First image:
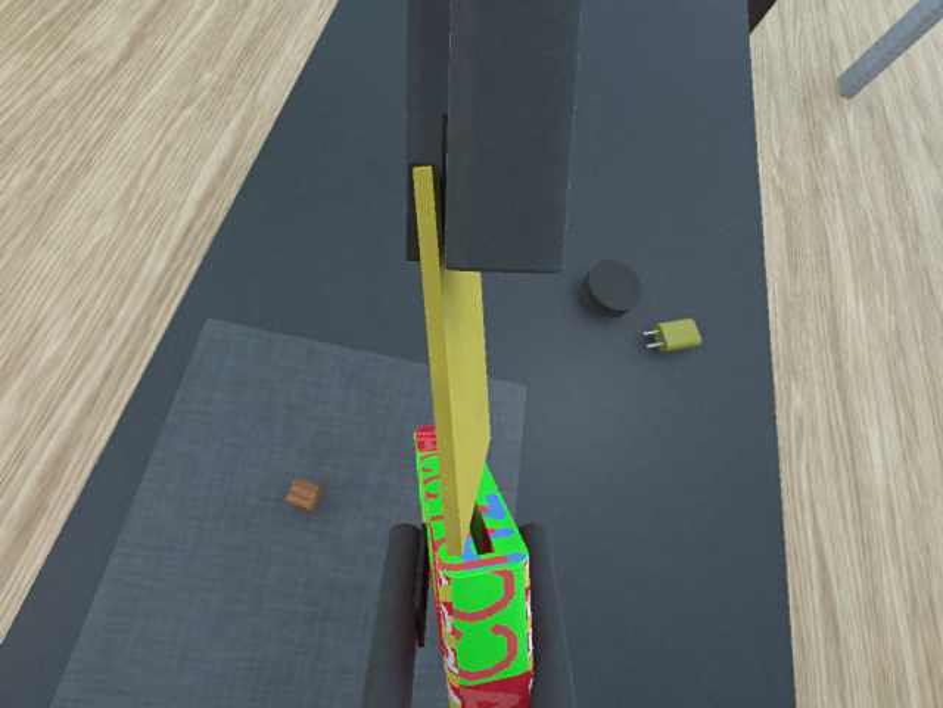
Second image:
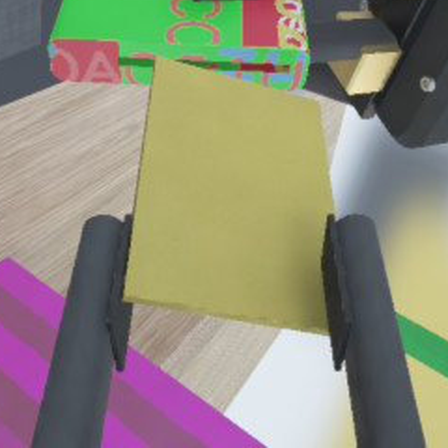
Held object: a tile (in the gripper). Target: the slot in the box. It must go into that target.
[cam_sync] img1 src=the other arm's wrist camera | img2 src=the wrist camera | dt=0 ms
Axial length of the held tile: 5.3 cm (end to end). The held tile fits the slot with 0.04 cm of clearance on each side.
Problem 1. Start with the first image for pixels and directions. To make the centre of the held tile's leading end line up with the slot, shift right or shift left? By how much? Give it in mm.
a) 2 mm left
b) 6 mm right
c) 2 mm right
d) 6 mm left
a
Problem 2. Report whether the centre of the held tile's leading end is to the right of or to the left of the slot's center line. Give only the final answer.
Right
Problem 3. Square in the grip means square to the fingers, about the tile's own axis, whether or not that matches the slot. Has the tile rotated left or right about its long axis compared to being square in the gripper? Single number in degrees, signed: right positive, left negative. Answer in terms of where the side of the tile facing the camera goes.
-22
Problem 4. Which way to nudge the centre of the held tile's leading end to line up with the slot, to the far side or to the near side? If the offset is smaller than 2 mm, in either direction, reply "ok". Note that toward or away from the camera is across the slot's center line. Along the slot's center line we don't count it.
Far side
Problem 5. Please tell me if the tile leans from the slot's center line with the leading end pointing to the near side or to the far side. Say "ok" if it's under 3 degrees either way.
ok
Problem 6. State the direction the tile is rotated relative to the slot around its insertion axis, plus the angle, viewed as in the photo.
clockwise, 19°
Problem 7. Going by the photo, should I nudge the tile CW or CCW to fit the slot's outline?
Nudge it 19° CCW.
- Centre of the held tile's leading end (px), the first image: (473, 484)
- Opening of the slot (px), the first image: (464, 489)
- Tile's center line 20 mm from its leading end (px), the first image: (466, 381)
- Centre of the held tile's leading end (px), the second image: (238, 81)
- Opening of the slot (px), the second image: (204, 65)
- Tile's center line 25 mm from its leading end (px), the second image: (240, 173)
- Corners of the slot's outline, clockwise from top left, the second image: (117, 56), (291, 64), (289, 73), (117, 65)
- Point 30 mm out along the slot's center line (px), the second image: (199, 171)
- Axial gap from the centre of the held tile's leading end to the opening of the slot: 5 mm
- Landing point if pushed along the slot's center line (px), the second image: (238, 64)
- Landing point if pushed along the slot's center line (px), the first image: (475, 511)
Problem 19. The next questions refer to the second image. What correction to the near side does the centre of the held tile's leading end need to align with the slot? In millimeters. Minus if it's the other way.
0
